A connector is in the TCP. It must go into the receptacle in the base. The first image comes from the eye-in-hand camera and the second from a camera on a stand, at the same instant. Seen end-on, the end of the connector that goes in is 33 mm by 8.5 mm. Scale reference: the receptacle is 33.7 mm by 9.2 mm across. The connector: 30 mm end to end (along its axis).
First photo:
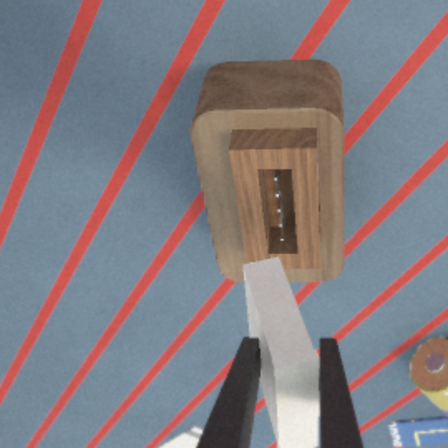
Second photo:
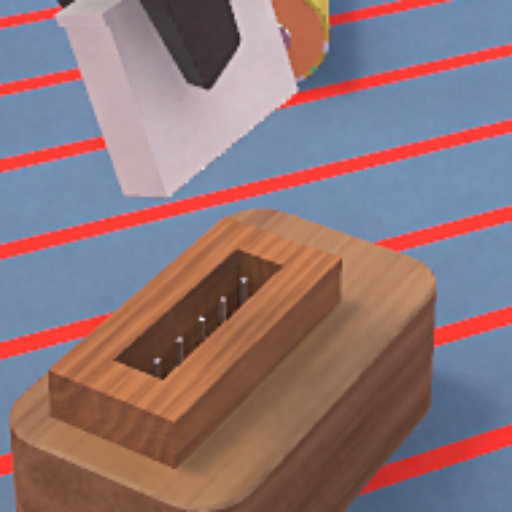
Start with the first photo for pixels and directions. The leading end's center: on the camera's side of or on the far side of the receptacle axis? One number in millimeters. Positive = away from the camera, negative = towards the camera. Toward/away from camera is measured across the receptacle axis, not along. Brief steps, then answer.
The first photo: leading end at (263, 306), receptacle at (278, 214)
The second photo: leading end at (214, 142), receptacle at (201, 311)
Let g be the gap along the axis, d the offset away from the first photo's camera, and s the offset to the right in the first photo
s ≈ -2.0 mm
In the first photo it looks 22.9 mm out along the axis: 0.7 g + 0.71 d + 0.01 s = 22.9
In the second photo it looks 2.3 mm across the axis (right is positive): 0.68 d - 0.74 s = 2.3
Solving: g = 31.5 mm, d = 1.2 mm
Answer: +1.2
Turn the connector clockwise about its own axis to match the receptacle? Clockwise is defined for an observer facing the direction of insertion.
no
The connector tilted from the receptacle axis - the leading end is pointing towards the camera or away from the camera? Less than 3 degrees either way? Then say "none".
away
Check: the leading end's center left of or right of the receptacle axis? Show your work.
Leading end at (263, 306), receptacle at (278, 214)
Gap along the axis ≈ 31.4 mm
Pushed straight in, it lands at (271, 216)
Its miss has a component of 7.0 px left
Scale that way ≈ 3.5 px/mm
Offset = 7.0 / 3.5 = 2.0 mm
Answer: left
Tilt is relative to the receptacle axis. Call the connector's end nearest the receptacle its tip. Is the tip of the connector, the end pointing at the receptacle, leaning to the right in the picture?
No
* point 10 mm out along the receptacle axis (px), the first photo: (276, 240)
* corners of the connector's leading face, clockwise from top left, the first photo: (242, 263), (278, 255), (282, 342), (251, 350)
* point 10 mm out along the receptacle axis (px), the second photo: (200, 258)
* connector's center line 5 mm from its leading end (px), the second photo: (204, 112)
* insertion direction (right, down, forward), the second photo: [-0.05, 0.89, 0.46]
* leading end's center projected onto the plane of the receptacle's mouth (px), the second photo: (216, 312)
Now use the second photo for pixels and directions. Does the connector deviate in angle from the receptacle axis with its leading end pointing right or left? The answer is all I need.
right
